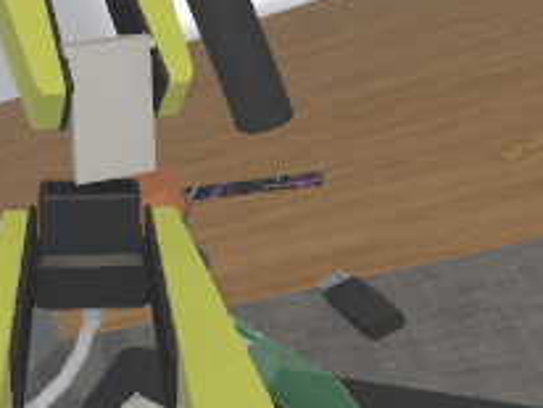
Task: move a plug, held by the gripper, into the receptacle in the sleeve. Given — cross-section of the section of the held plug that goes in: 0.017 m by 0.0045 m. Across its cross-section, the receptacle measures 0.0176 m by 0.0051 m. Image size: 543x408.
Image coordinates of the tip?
(114, 174)
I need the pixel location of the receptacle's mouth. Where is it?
(89, 187)
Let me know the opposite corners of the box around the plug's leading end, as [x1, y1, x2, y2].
[71, 163, 157, 186]
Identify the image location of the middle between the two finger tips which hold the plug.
(114, 105)
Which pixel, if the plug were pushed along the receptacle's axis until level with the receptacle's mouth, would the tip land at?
(114, 186)
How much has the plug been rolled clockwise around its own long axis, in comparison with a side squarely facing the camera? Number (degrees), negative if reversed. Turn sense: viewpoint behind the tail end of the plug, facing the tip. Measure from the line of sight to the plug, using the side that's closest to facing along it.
-17
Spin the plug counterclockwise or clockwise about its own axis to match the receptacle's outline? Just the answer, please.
clockwise
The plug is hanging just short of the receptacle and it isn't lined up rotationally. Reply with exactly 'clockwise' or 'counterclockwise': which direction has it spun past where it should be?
counterclockwise
